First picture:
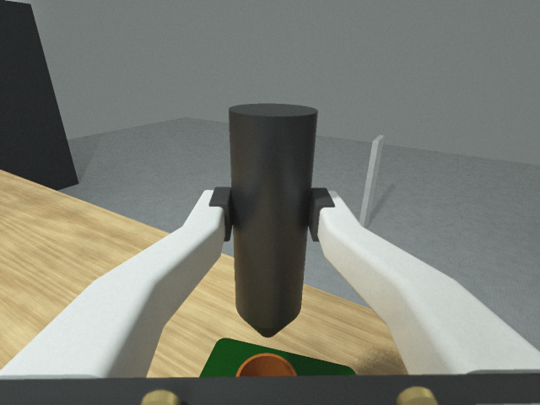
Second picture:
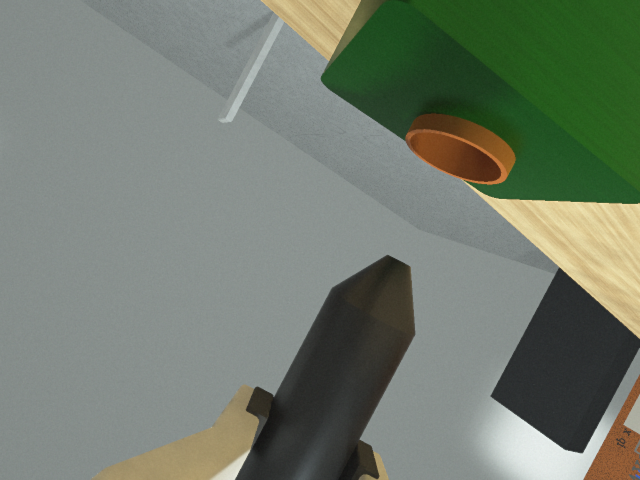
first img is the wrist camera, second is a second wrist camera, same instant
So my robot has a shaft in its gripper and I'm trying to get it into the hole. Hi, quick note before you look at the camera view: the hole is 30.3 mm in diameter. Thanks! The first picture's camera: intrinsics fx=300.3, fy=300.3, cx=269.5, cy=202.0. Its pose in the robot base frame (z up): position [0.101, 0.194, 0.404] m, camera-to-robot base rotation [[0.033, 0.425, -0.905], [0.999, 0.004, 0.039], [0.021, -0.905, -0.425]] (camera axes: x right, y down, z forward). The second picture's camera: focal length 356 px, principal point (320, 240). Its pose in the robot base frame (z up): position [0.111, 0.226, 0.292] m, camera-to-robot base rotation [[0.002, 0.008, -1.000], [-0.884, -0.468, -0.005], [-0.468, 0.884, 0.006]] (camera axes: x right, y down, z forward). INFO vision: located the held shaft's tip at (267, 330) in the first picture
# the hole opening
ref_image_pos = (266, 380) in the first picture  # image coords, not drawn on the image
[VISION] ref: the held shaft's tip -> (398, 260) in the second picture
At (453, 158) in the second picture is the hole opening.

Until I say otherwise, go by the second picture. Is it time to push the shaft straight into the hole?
Yes. It's lined up and straight, so guide it straight in.
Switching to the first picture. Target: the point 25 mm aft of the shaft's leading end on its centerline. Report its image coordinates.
(268, 289)
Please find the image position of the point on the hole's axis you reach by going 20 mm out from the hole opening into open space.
(267, 355)
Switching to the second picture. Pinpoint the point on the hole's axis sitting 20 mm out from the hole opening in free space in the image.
(424, 213)
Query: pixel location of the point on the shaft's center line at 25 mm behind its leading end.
(362, 329)
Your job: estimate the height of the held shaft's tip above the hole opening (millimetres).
37
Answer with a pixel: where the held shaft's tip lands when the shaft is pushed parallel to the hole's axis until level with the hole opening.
(453, 158)
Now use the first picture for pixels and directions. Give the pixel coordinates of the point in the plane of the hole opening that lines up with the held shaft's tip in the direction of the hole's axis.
(266, 380)
